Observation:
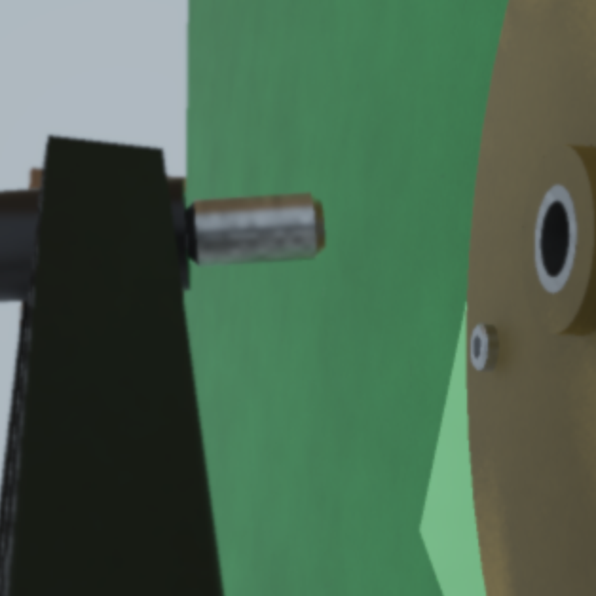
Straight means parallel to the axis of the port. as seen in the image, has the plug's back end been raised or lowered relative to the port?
it's been lowered.
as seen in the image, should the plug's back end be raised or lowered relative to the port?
it should be raised.
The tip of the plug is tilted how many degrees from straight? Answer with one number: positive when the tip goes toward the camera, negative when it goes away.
+7.4°
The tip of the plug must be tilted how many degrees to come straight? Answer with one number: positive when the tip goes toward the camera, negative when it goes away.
-7.4°
